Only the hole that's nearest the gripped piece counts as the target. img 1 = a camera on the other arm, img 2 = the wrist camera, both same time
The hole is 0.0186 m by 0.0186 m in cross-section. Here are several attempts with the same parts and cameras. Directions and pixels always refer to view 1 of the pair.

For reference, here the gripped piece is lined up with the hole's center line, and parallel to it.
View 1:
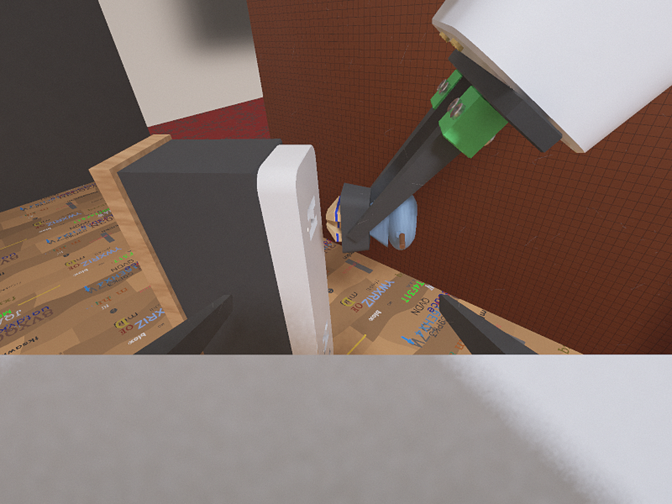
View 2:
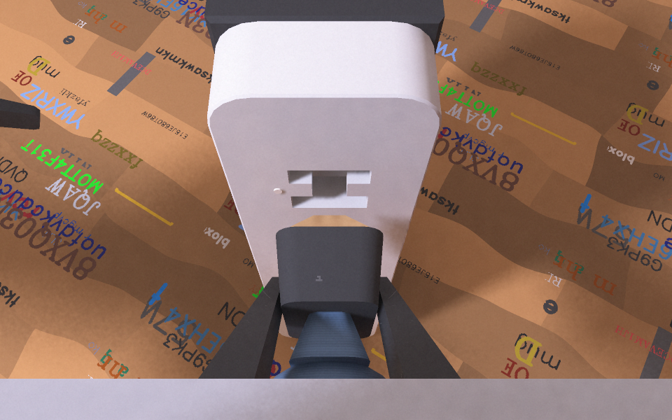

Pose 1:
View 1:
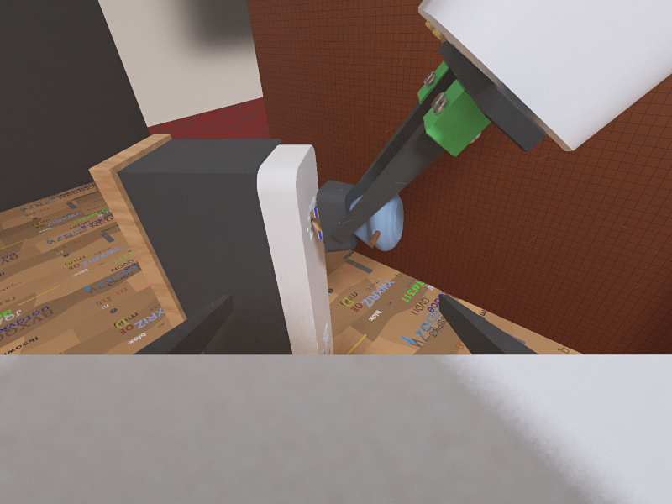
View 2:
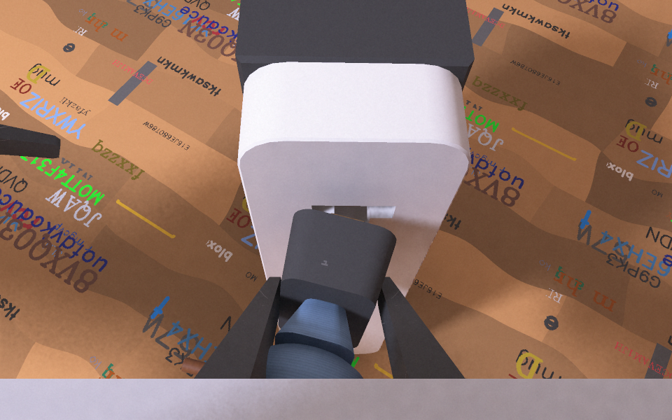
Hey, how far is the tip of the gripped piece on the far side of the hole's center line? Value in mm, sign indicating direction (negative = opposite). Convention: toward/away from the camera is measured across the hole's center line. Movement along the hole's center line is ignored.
-2.3

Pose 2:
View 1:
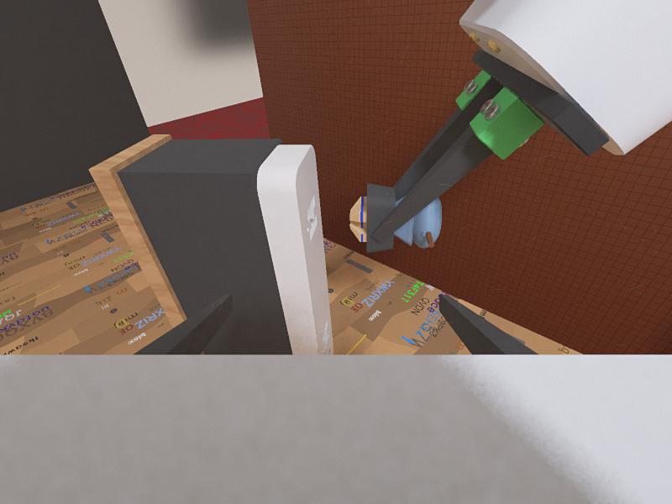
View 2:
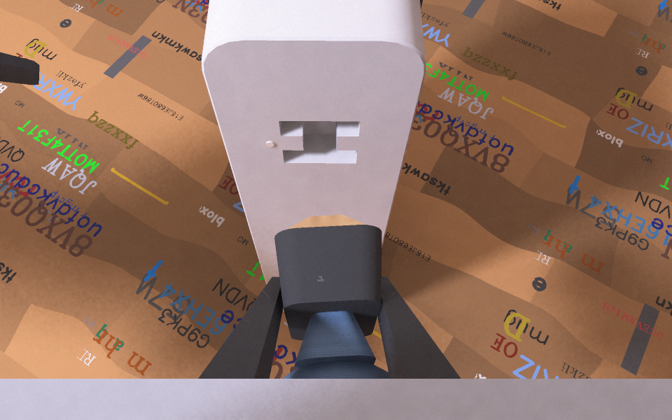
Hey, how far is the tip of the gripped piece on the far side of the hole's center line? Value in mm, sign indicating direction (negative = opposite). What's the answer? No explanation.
1.9
